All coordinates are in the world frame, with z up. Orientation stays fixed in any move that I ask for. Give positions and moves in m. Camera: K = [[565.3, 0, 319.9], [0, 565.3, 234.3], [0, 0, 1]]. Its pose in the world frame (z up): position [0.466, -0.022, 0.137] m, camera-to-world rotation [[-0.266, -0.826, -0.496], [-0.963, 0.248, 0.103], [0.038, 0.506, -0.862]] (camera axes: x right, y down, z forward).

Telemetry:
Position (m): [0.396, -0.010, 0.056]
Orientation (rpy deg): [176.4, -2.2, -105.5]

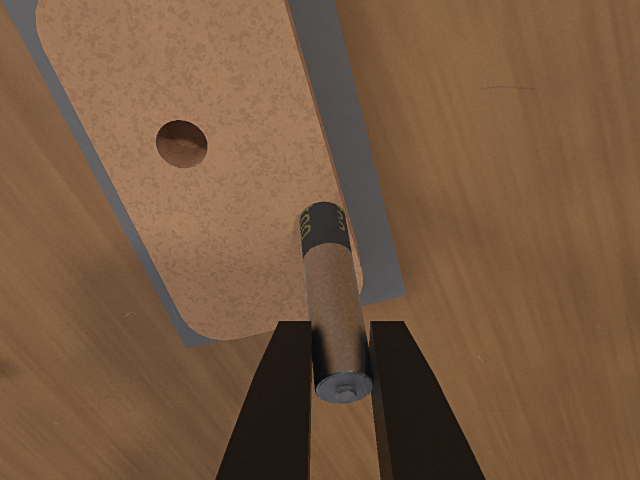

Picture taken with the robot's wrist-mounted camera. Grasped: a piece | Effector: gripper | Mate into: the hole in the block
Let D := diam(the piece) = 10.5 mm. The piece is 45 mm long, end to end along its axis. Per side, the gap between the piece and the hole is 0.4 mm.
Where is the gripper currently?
[0.396, -0.010, 0.056]
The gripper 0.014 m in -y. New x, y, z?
[0.396, -0.024, 0.056]
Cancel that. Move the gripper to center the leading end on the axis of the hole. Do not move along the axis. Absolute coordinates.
[0.420, 0.015, 0.056]
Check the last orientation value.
[176.4, -2.2, -105.5]
